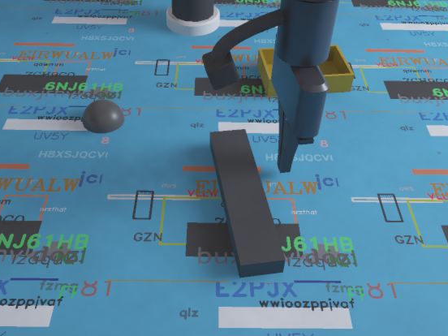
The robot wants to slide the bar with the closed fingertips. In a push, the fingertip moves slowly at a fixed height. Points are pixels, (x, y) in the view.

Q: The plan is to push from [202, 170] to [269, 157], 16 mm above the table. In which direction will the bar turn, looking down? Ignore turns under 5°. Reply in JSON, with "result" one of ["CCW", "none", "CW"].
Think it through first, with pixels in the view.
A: In the view, it goes mostly right.
The center of mass is at [242, 195].
The push's line passes above the center of mass.
Pushing right, above the center of mass, turns it clockwise.
Answer: {"result": "CW"}
